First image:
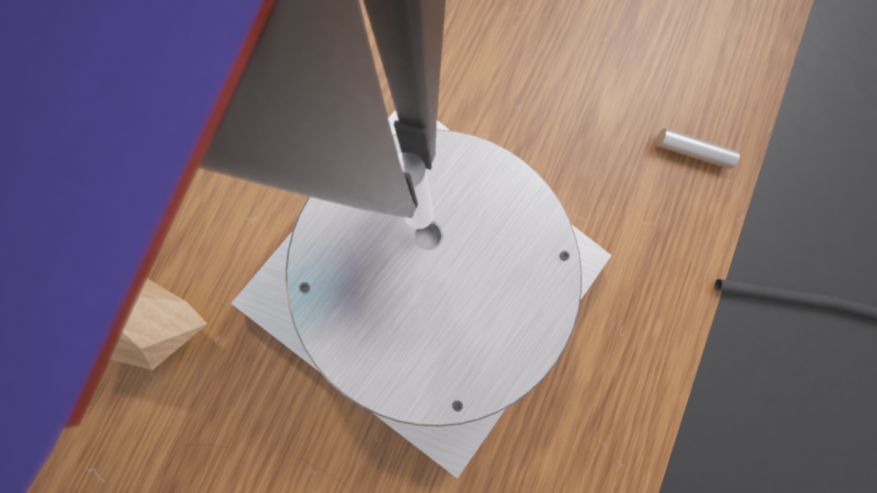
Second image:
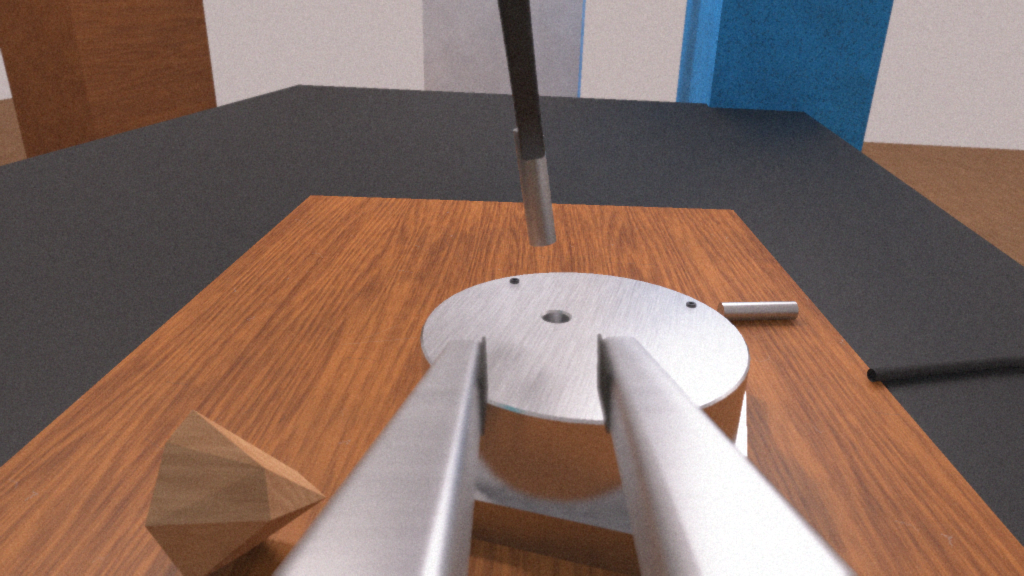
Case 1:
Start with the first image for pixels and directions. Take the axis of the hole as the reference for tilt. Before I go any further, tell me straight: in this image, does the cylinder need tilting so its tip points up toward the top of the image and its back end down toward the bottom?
Yes
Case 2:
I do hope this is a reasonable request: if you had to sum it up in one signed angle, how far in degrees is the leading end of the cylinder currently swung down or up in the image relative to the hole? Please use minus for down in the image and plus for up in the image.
-3°
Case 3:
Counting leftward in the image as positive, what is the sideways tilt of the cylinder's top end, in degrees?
9°
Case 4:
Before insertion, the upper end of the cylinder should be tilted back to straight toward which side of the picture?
Right
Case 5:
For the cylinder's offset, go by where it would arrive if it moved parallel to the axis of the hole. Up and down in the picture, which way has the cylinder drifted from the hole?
Up
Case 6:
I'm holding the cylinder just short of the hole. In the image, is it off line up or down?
up
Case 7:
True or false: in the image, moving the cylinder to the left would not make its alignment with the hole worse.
False
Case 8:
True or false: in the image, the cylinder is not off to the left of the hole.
False
